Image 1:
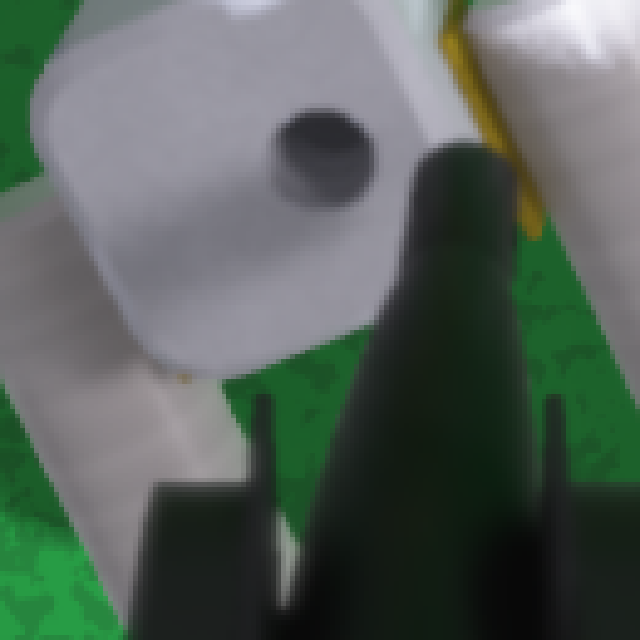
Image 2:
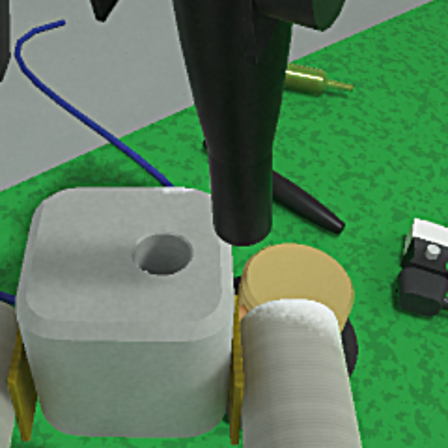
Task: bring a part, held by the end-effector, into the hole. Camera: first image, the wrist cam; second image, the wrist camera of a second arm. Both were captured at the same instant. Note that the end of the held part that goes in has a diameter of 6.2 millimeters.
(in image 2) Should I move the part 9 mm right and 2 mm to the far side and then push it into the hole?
No. That move goes the wrong way. Tilt the part's back end 4° right and 4° to the far side, pivoting on its tip. Shift the part 9 mm left and 2 mm to the far side. Then push it straight in.
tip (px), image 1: (465, 186)
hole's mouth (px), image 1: (321, 161)
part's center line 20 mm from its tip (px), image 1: (441, 388)
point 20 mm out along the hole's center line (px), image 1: (289, 313)
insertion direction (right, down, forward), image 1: [0.03, -0.24, 0.97]
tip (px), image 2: (243, 225)
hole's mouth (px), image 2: (162, 252)
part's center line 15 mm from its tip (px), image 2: (238, 116)
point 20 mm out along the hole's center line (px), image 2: (158, 108)
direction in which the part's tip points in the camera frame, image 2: [0.08, 0.73, 0.68]
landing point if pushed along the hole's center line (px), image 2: (239, 268)
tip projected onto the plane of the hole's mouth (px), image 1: (467, 141)

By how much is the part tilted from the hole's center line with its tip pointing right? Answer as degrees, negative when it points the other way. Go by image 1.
+1
